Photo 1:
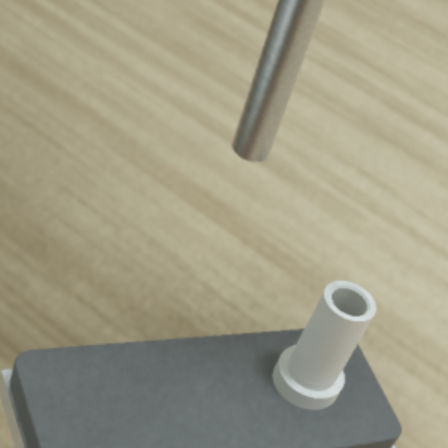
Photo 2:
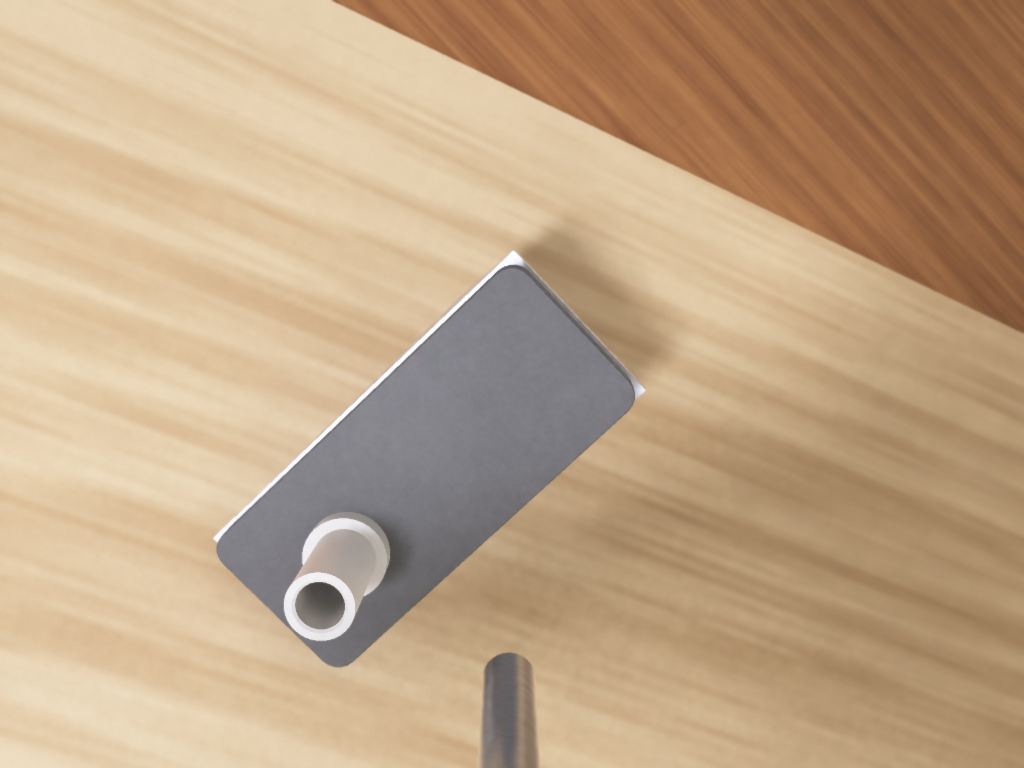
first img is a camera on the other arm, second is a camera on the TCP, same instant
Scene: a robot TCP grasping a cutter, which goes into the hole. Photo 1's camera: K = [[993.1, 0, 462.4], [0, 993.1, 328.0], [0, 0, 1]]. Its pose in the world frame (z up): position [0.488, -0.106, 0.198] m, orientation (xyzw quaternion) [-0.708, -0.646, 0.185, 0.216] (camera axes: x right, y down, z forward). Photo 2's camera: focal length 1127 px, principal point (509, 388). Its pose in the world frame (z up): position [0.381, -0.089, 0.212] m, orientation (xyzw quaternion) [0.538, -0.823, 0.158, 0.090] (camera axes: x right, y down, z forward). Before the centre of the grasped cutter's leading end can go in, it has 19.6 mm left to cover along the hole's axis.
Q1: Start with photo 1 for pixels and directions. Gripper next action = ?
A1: Swing the cutter's back end 3° to the far side, pivoting on its leading end. Shift the cutter 31.5 mm right and 5.4 mm to the near side. Then guide it straight in.
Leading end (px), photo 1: (249, 152)
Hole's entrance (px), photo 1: (350, 300)
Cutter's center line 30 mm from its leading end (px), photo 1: (292, 26)
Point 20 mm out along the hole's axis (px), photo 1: (386, 234)
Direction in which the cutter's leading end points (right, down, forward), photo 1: [-0.40, 0.64, 0.65]
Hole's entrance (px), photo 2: (319, 606)
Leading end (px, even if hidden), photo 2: (508, 675)
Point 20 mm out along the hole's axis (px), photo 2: (293, 656)
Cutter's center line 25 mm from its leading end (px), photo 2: (508, 752)
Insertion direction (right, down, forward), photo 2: [0.03, -0.18, 0.98]
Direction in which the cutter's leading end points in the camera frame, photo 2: [0.00, -0.13, 0.99]
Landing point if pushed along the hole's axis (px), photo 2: (512, 624)
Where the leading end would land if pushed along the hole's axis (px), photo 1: (221, 222)
